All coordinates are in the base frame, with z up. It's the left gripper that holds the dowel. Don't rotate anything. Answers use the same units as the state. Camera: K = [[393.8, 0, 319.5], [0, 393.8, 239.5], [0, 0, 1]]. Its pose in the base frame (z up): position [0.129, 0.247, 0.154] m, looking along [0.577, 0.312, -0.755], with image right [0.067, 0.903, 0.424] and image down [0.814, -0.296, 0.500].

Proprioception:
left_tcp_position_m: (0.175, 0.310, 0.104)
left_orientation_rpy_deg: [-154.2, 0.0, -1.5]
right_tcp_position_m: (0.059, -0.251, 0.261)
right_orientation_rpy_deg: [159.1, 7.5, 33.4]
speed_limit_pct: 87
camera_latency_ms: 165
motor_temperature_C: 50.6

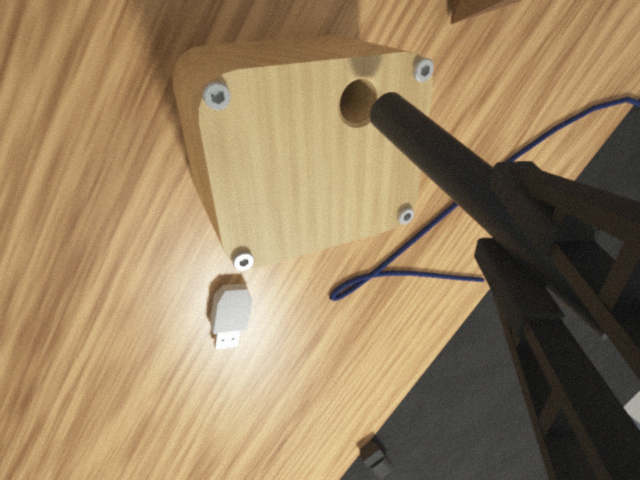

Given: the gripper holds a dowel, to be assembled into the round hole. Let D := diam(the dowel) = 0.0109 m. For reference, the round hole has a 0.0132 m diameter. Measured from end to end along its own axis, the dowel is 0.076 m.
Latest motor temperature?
50.6 C
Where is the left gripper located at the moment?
(0.175, 0.310, 0.104)
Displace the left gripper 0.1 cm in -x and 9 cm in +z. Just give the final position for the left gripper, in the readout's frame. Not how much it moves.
(0.174, 0.310, 0.194)
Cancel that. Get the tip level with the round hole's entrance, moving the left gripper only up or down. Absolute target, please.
(0.175, 0.310, 0.093)
